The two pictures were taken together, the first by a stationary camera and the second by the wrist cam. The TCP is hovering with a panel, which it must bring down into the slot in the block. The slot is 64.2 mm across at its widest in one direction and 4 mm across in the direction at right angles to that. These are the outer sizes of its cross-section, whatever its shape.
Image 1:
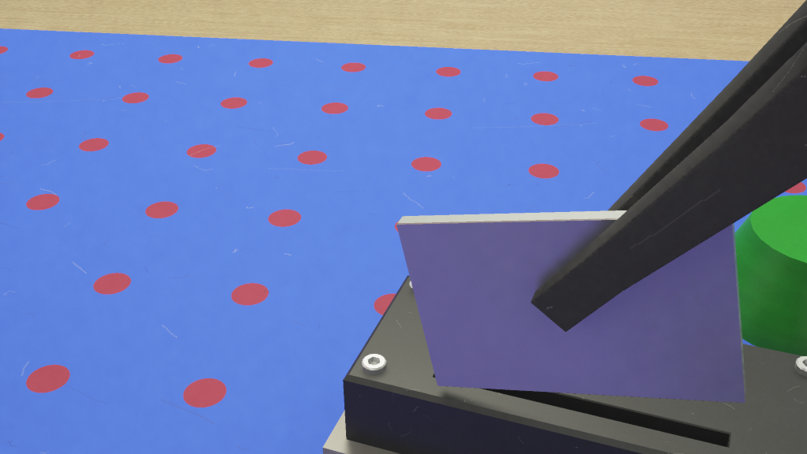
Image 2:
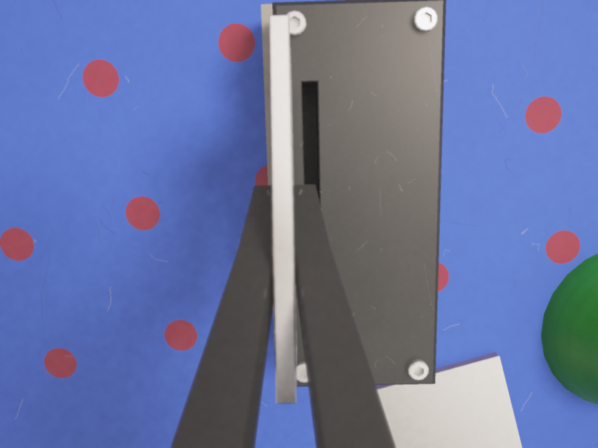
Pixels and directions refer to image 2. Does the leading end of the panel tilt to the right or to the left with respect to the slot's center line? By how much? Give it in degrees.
1° left
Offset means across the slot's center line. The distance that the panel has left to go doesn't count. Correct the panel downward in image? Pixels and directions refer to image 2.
No
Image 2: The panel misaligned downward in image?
Yes
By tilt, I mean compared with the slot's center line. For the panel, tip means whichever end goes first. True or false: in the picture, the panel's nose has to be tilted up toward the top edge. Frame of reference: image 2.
True
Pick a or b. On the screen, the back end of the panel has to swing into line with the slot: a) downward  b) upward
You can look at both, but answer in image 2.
a
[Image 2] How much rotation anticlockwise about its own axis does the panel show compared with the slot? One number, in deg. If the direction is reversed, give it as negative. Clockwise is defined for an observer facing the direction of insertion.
0
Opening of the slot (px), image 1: (575, 403)
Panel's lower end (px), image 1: (582, 389)
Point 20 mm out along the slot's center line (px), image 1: (584, 332)
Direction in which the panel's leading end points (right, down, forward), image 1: [0.22, 0.87, 0.44]
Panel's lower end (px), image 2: (287, 219)
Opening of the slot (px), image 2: (312, 206)
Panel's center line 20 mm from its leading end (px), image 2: (285, 214)
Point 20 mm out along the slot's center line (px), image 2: (313, 219)
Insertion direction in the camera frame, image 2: [0.01, -0.19, 0.98]
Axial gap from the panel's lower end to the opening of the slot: 10.2 mm
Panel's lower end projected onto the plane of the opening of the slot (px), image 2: (289, 213)
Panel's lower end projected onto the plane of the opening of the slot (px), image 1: (577, 425)
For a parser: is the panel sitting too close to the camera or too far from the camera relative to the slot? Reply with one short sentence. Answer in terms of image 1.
It is too close to the camera.
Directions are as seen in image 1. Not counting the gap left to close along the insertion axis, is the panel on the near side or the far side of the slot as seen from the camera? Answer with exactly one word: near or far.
near
